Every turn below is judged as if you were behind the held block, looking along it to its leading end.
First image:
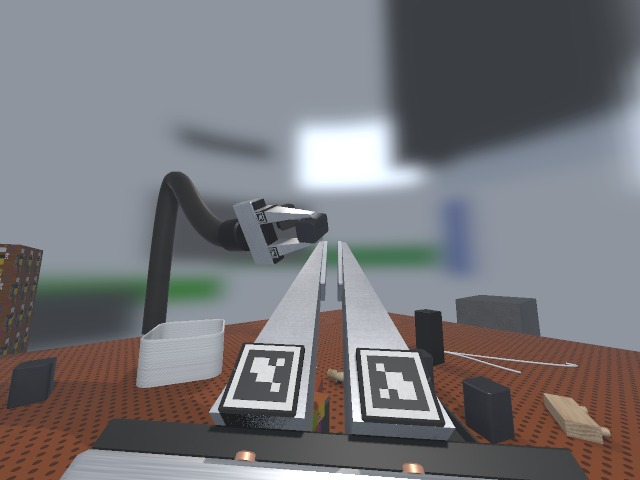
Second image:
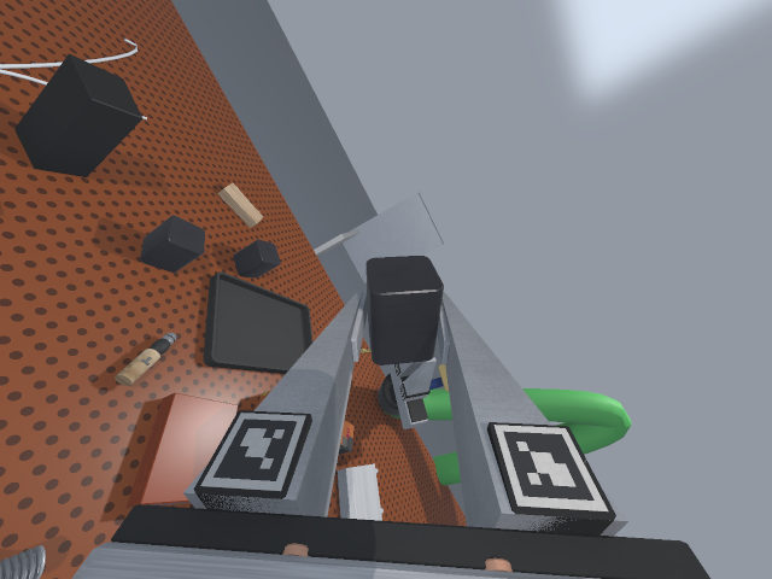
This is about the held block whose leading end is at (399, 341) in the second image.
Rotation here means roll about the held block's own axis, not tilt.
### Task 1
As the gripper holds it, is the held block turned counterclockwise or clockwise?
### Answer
counterclockwise
